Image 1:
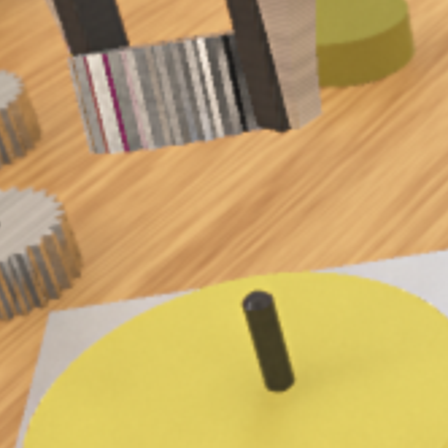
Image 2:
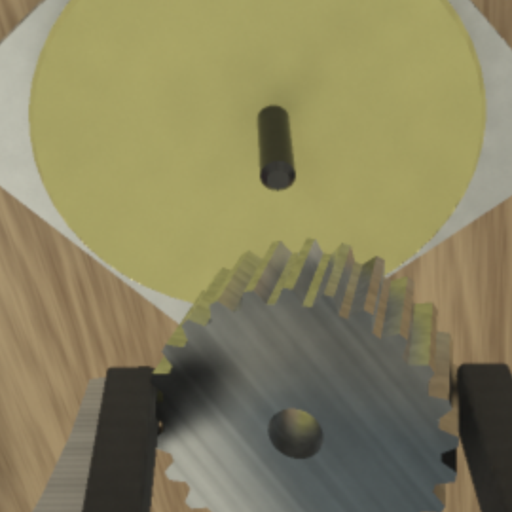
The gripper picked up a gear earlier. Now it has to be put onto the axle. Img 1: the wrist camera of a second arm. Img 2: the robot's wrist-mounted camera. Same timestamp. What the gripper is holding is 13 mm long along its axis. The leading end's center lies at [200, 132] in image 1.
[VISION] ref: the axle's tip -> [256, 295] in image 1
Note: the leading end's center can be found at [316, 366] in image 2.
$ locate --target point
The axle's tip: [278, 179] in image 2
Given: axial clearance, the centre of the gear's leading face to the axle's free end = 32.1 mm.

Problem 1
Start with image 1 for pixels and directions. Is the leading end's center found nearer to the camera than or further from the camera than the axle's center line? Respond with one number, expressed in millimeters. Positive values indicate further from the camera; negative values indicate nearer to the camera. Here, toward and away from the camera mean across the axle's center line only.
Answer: -4.7
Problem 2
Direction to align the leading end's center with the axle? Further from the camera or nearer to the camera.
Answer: further
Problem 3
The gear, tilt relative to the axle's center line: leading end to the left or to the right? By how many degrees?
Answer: 3° left
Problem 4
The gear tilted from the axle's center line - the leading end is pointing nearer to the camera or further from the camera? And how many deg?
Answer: 21° nearer
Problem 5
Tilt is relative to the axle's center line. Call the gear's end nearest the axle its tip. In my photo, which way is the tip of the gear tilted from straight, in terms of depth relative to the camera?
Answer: Toward the camera
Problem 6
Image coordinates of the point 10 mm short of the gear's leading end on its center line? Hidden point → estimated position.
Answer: [184, 61]
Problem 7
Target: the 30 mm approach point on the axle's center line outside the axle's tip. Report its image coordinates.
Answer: [209, 128]
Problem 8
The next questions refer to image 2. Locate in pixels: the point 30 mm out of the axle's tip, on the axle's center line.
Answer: [290, 327]
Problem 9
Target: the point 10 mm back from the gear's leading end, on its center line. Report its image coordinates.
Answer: [300, 417]
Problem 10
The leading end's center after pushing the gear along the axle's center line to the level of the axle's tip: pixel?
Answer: [297, 202]
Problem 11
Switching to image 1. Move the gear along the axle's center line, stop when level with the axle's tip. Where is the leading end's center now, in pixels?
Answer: [251, 313]
